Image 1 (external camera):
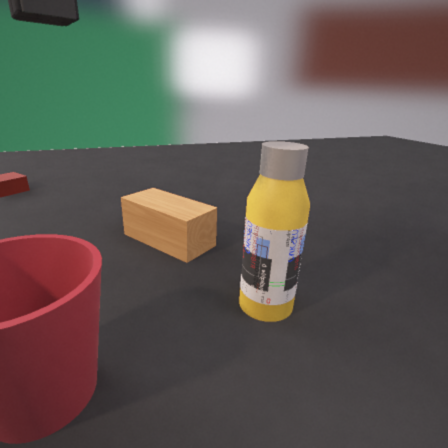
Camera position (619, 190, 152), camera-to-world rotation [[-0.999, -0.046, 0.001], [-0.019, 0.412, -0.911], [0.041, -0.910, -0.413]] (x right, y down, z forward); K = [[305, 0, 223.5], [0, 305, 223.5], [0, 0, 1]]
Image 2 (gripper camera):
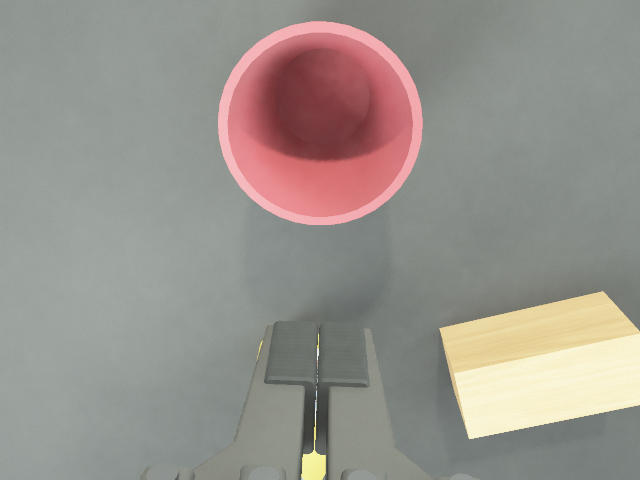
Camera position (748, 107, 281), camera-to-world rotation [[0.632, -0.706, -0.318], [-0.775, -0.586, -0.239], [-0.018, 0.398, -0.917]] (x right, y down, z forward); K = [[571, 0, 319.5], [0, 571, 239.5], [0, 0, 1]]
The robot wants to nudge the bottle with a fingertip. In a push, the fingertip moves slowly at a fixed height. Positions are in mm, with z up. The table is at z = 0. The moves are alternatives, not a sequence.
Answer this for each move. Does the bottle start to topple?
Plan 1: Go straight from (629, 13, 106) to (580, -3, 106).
Yes
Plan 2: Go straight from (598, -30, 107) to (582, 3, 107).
Yes
